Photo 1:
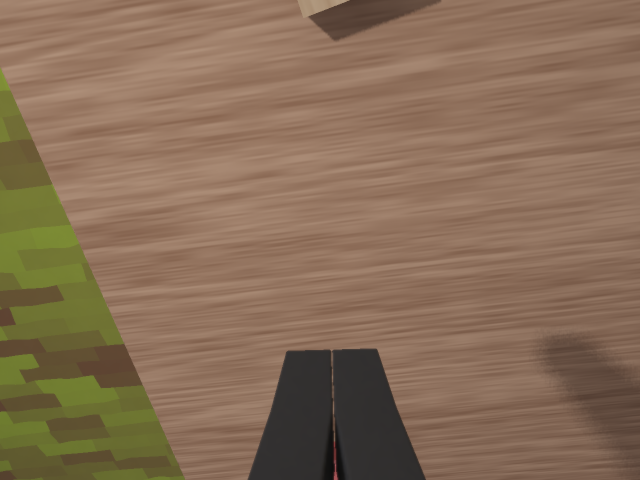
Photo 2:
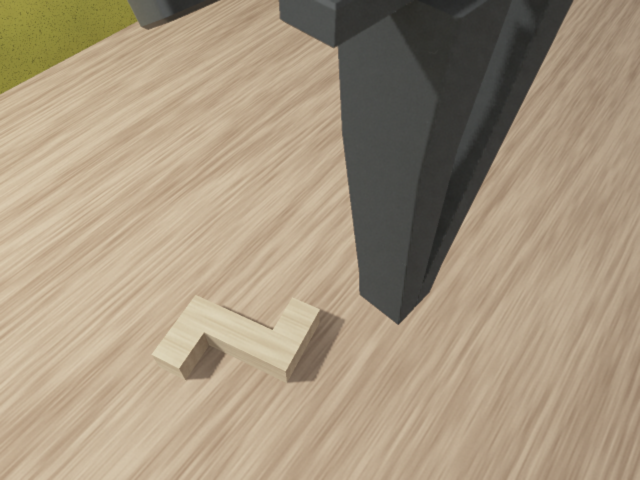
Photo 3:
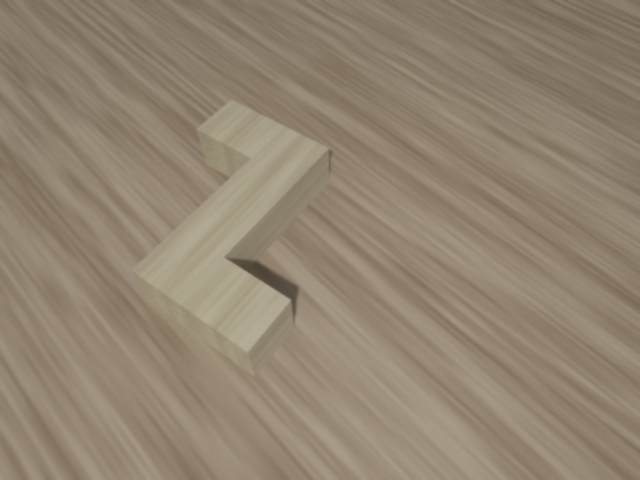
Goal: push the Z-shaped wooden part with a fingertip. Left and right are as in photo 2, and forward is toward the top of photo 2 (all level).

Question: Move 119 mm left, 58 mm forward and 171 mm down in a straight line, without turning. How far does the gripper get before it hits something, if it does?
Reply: About 206 mm
